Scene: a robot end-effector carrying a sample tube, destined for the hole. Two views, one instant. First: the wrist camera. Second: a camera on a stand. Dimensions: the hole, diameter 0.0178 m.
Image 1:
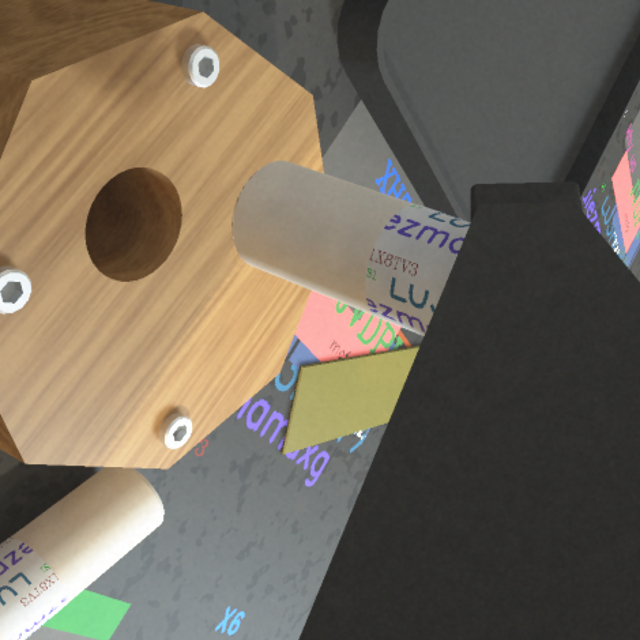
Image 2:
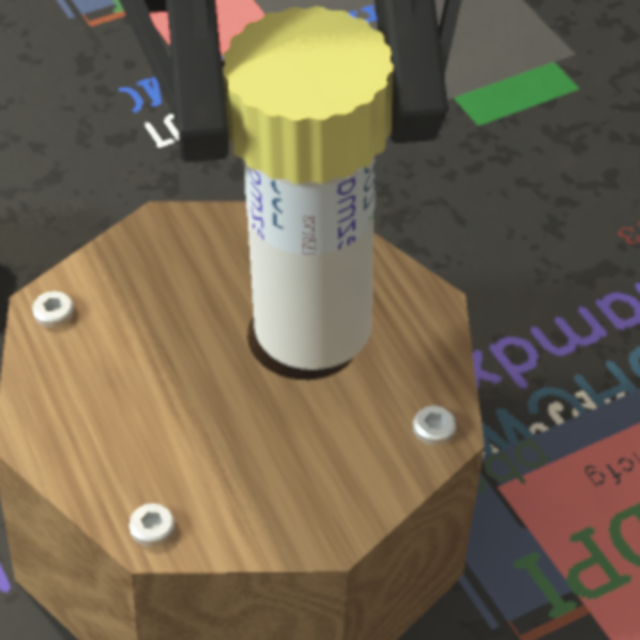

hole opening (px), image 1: (136, 225)
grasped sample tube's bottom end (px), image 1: (267, 212)
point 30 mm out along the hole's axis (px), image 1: (287, 281)
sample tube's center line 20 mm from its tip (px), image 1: (374, 252)
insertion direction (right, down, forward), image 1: [-0.85, -0.30, 0.43]
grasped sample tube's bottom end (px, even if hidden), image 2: (313, 327)
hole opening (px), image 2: (304, 335)
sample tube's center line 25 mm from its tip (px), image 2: (310, 206)
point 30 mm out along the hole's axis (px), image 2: (309, 198)
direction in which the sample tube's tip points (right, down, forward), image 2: [0.03, 0.68, 0.73]
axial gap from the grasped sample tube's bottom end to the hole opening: 16 mm
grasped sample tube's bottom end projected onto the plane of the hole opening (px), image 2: (310, 396)
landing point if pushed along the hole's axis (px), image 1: (193, 188)
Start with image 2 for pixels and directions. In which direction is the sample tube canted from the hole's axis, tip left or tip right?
right
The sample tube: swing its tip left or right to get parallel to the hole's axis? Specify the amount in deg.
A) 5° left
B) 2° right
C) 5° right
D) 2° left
D
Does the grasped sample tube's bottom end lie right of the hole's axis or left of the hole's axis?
right
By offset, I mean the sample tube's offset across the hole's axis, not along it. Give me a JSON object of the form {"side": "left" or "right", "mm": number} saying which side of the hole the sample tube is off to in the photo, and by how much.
{"side": "right", "mm": 1}
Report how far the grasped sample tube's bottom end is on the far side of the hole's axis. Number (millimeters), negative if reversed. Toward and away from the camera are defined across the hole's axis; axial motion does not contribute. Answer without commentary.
-12
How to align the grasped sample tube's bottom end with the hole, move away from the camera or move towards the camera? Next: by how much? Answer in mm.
12 mm away
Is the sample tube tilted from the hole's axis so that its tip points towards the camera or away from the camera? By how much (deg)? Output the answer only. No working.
1° away
